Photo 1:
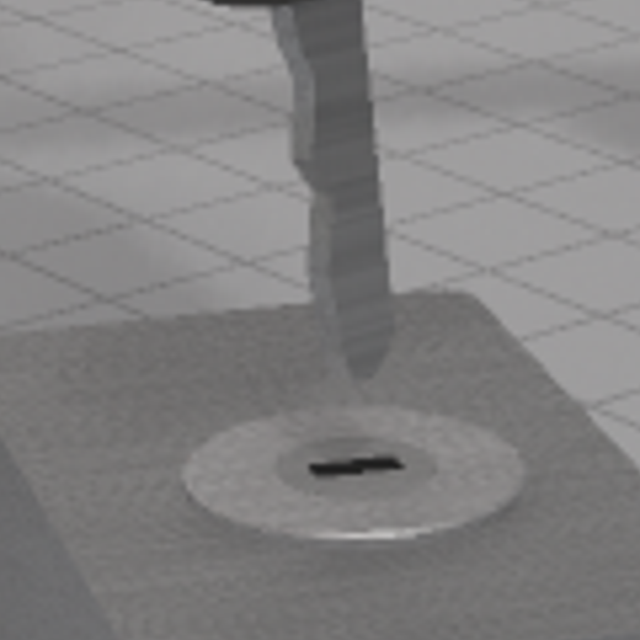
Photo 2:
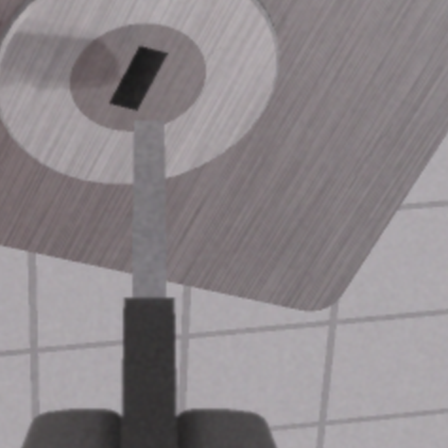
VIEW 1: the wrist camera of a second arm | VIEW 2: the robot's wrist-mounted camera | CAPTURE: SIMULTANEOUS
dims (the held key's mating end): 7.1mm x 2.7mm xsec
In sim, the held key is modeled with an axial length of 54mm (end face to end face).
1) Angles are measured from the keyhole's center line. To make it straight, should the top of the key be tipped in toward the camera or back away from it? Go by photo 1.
It should be tipped 6 degrees in toward the camera.
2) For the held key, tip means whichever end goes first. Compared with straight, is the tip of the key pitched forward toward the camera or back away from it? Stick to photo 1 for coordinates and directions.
The tip is pitched forward toward the camera.
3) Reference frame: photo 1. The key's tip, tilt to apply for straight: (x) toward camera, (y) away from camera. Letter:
y
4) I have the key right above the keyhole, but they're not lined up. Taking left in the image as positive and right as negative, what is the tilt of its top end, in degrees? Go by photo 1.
5°
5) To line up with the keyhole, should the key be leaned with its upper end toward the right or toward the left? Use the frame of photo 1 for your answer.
Its upper end should be leaned toward the right.
